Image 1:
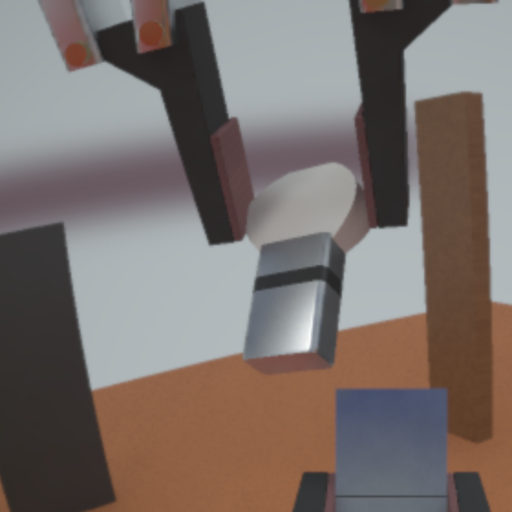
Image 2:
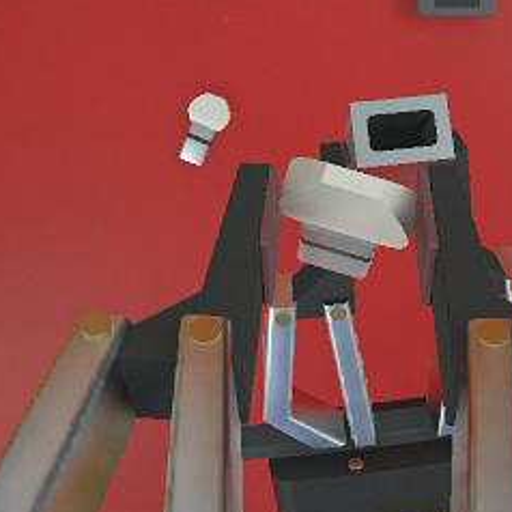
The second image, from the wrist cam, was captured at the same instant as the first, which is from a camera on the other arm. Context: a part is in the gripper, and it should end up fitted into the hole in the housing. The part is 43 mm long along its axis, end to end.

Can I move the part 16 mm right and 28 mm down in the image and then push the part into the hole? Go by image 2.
No. That move goes the wrong way. Swing the part's back end 3° left and 13° down in the image, pivoting on its tip. Turn it 23° counterclockwise, as seen from its back end. Move the part 16 mm right and 28 mm up in the image. Then guide it straight in.

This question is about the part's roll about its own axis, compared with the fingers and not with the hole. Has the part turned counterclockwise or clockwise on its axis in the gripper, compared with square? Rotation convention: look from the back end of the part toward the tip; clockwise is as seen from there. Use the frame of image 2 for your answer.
clockwise

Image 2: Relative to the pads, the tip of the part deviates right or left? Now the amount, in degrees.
left, 4°
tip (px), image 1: [287, 363]
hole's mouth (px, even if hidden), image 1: [390, 392]
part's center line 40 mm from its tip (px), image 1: [313, 182]
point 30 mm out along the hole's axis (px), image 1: [390, 259]
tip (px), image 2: [335, 253]
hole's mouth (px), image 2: [402, 130]
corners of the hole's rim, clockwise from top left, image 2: [365, 115], [433, 108], [438, 145], [370, 152]
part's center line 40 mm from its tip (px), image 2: [352, 186]
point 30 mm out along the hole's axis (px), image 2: [419, 95]
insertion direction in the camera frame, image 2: [-0.02, 0.24, 0.97]
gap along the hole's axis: 2 mm
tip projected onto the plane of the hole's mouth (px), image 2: [335, 254]
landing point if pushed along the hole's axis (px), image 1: [287, 375]

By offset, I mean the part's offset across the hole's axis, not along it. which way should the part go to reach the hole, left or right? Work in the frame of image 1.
right

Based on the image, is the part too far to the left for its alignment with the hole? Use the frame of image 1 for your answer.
Yes
